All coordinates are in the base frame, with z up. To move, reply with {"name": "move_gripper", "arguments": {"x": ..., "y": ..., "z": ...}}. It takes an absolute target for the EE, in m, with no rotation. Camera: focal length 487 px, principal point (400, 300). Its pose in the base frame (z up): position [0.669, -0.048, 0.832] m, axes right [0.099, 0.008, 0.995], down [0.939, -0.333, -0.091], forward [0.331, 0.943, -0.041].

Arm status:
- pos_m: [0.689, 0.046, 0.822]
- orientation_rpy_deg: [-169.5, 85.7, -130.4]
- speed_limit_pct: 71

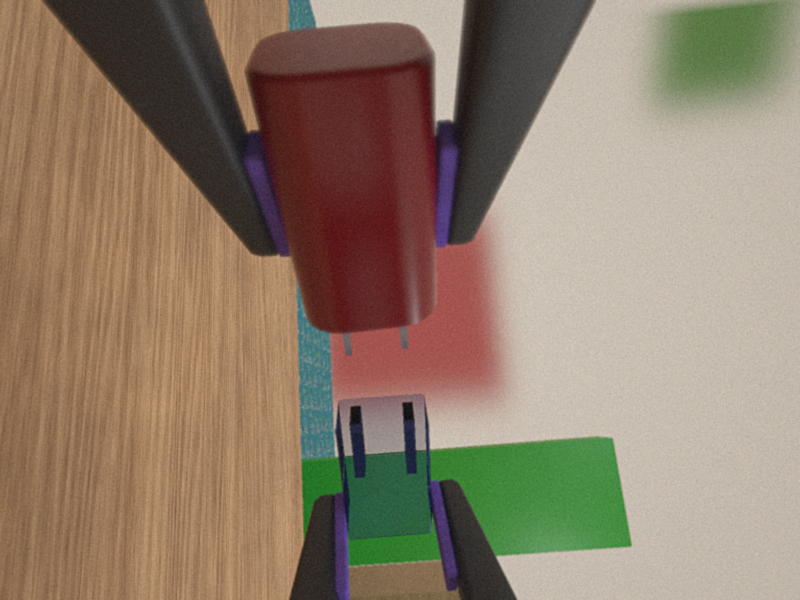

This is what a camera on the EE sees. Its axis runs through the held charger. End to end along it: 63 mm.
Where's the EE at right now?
[0.689, 0.046, 0.822]
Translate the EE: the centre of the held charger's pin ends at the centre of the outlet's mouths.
{"name": "move_gripper", "arguments": {"x": 0.706, "y": 0.043, "z": 0.821}}
